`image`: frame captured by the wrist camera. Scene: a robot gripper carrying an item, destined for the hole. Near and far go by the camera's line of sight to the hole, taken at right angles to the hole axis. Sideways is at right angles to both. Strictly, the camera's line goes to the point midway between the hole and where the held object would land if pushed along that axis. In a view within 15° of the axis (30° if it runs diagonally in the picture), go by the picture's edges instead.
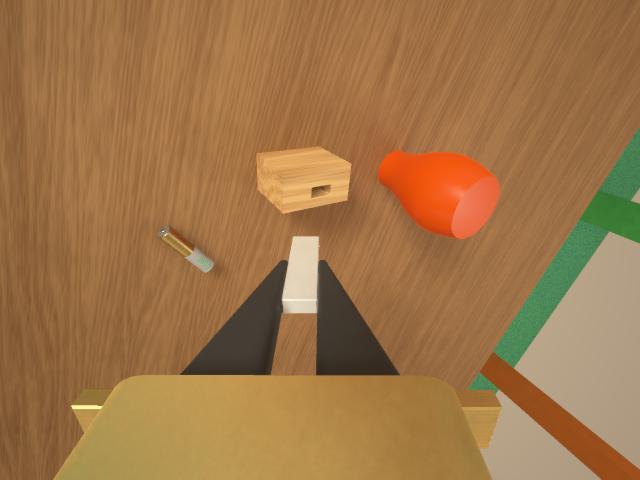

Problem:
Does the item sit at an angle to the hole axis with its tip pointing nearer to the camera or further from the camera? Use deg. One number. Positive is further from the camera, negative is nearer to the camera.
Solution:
28
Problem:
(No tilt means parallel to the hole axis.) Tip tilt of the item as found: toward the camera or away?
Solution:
As found, the tip is tilted 28° away from the camera.
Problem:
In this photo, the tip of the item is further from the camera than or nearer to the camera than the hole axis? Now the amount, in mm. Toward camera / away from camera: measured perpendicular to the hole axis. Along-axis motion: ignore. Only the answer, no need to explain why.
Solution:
16.5 mm nearer
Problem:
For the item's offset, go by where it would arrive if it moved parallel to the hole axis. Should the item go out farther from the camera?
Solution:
Yes
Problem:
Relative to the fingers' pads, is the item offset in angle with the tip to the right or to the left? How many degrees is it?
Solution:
0°
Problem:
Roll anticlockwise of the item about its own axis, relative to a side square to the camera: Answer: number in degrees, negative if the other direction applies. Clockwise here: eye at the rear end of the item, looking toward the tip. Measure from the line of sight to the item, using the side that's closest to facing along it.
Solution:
7
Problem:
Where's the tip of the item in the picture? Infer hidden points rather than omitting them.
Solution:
(306, 241)
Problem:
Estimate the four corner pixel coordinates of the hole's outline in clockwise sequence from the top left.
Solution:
(312, 188), (331, 184), (330, 194), (311, 198)
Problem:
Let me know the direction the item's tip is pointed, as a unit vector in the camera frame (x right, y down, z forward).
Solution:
[0.01, -0.44, 0.90]
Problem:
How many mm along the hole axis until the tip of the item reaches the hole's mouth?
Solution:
37.6 mm
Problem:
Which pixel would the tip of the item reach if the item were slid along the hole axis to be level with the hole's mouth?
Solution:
(277, 213)
